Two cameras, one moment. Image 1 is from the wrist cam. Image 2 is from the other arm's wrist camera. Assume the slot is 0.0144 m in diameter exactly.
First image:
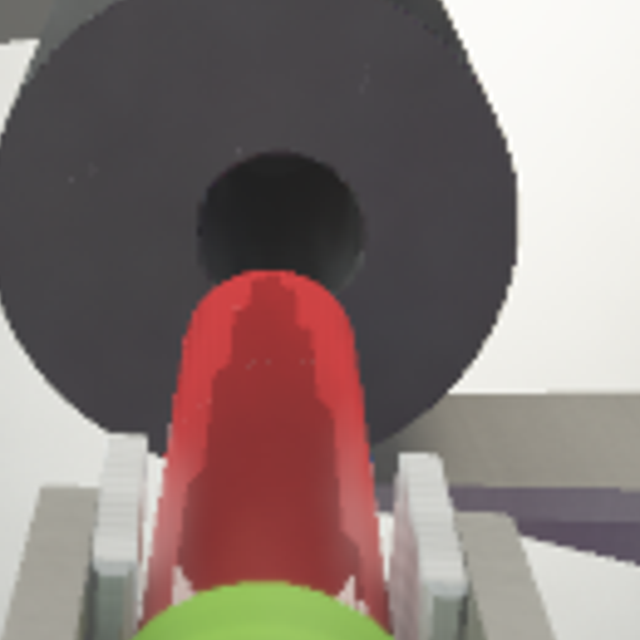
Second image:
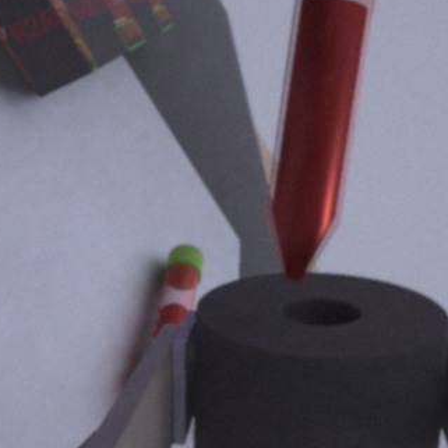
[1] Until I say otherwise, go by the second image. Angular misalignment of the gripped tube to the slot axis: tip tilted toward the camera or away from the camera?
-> Toward
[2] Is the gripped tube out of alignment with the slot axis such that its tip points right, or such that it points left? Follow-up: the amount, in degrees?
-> 6° left
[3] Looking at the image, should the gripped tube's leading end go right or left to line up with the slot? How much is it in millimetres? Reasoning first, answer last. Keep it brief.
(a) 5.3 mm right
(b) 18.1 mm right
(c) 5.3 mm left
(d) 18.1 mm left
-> Tip at (293, 282), slot at (320, 310)
Gap along the axis ≈ 4.9 mm
Pushed straight in, it lands at (291, 307)
Its miss has a component of 28.8 px left
Scale that way ≈ 5.46 px/mm
Offset = 28.8 / 5.46 = 5.3 mm
So: a
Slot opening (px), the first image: (280, 234)
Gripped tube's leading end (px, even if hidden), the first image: (270, 311)
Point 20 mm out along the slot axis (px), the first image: (285, 320)
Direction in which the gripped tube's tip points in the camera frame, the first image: [0.04, -0.14, 0.99]
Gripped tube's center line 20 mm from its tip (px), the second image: (309, 173)
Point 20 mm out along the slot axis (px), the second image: (326, 202)
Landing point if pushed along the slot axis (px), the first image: (269, 291)
